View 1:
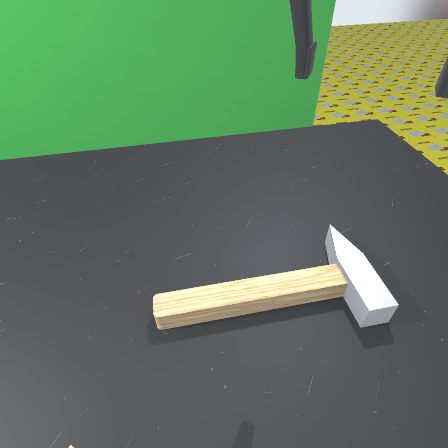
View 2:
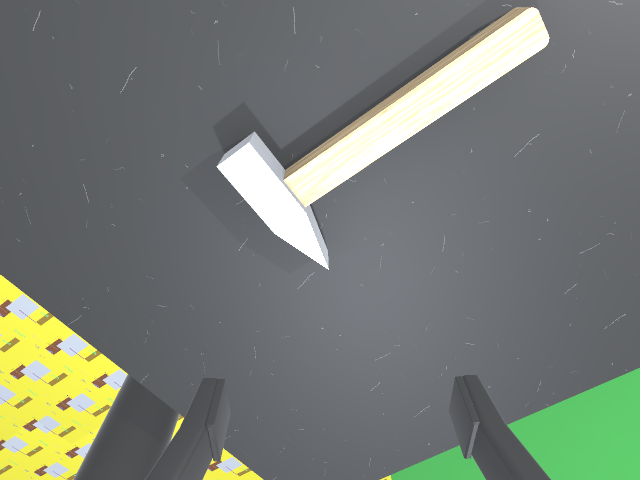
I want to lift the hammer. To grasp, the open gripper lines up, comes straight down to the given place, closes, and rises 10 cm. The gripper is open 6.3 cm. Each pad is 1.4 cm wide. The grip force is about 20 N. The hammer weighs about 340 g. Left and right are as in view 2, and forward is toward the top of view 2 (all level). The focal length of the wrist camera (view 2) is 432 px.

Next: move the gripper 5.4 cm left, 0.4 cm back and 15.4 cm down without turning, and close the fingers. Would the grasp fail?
Yes
